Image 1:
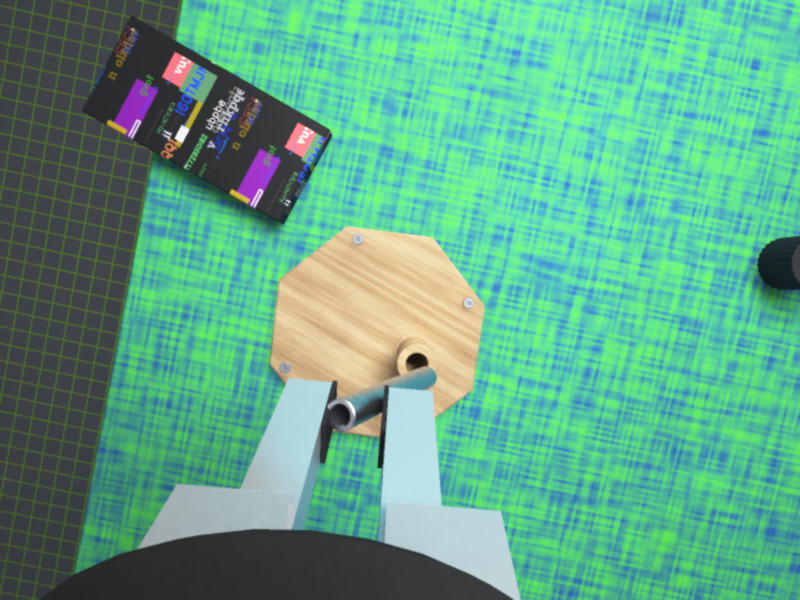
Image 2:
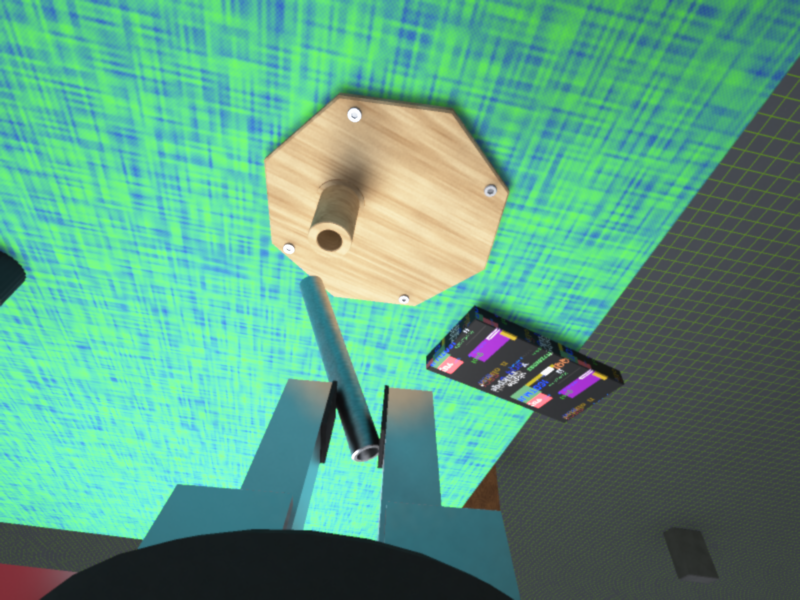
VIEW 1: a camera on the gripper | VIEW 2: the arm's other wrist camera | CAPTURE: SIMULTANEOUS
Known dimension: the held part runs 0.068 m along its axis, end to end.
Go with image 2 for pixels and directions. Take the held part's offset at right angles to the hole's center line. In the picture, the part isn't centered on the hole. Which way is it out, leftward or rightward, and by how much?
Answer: Leftward, 2 mm
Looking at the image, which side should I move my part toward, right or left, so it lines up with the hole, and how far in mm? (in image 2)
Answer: Right, 2 mm
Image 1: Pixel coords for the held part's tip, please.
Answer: (426, 377)
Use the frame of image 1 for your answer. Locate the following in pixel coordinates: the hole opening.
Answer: (416, 364)
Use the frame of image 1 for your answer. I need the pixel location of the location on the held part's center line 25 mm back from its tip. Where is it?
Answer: (402, 387)
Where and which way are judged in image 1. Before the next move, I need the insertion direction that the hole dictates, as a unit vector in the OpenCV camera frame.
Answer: [-0.01, -0.06, 1.00]
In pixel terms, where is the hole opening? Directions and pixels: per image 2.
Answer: (329, 240)
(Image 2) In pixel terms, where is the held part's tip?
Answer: (311, 284)
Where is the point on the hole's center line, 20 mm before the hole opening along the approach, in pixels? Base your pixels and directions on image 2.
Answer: (321, 272)
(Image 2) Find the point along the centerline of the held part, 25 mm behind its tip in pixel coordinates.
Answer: (328, 334)
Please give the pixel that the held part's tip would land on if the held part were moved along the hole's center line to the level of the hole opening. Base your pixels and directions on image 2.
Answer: (323, 240)
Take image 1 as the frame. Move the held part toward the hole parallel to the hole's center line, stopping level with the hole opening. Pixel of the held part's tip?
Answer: (422, 364)
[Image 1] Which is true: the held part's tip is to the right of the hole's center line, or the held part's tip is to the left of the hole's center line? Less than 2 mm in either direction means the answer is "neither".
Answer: right
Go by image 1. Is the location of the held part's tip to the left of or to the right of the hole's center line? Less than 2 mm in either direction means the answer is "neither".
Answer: right
